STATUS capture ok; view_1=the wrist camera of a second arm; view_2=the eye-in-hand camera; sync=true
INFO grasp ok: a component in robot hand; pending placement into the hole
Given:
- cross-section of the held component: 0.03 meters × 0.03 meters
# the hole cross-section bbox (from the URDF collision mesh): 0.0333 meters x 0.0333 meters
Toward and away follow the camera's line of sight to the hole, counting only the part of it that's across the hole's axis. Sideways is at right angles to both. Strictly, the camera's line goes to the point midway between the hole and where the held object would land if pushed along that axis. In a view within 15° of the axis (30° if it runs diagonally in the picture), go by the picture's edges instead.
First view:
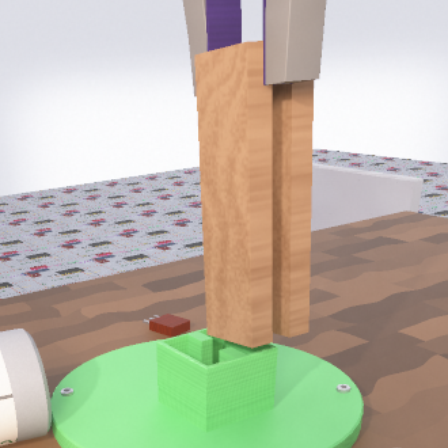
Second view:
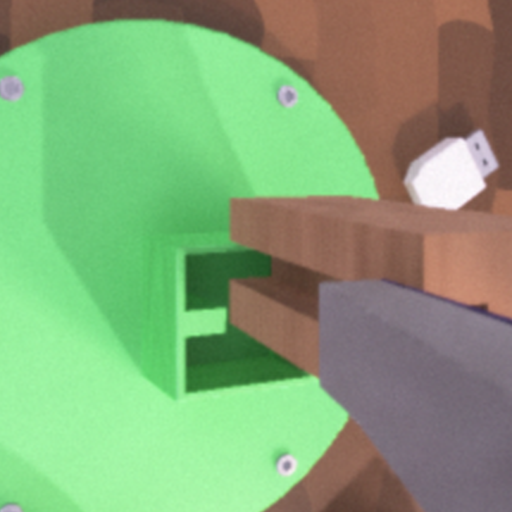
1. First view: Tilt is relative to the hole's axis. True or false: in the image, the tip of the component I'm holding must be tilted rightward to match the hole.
False
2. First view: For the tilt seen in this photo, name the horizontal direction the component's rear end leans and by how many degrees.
Left, 3°
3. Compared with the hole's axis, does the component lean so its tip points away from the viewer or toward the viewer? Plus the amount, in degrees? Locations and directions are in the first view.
5 degrees toward
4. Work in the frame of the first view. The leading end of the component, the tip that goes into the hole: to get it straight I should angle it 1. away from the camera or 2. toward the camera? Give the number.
1
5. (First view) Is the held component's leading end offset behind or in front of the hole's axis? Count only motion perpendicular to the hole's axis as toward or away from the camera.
Behind
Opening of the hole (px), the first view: [215, 344]
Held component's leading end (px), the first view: [257, 333]
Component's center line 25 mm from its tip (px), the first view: [256, 273]
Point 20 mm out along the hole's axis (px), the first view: [216, 298]
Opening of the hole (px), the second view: [249, 317]
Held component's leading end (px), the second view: [289, 256]
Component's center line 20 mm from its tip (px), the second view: [317, 266]
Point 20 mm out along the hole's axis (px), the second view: [283, 332]
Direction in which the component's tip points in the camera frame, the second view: [-0.41, 0.00, 0.91]
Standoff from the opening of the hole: 0.39 cm
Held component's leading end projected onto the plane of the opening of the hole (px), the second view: [282, 255]
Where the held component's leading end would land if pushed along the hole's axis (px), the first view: [256, 342]
